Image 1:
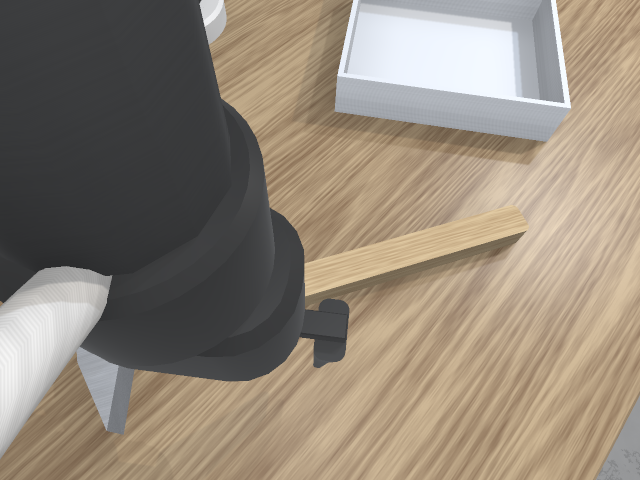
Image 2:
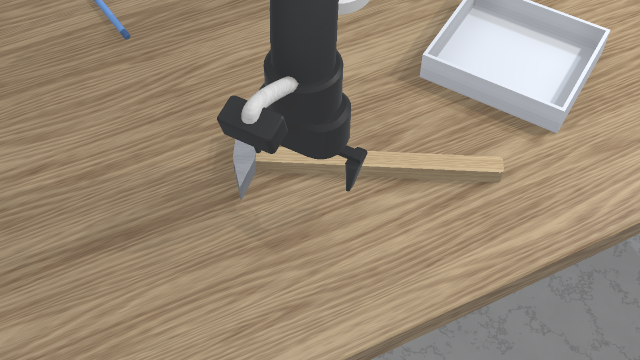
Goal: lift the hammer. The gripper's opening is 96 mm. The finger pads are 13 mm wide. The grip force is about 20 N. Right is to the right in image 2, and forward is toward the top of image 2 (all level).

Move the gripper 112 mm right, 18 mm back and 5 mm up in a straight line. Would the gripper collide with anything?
No
